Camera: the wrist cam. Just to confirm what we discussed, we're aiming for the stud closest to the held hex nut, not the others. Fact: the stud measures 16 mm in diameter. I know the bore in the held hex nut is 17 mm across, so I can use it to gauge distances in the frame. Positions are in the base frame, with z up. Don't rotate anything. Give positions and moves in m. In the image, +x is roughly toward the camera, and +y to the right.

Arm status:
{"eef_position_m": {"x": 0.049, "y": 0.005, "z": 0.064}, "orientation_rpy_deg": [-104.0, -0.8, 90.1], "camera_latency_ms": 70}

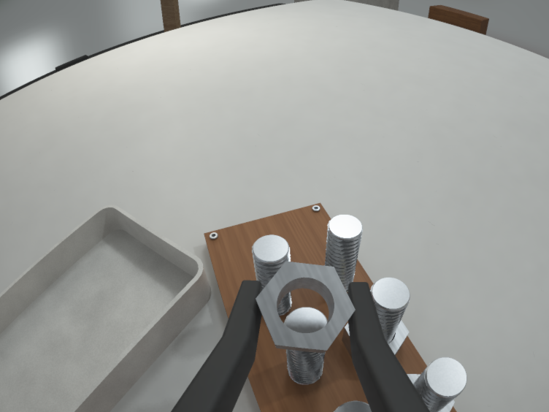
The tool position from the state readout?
{"x": 0.049, "y": 0.005, "z": 0.064}
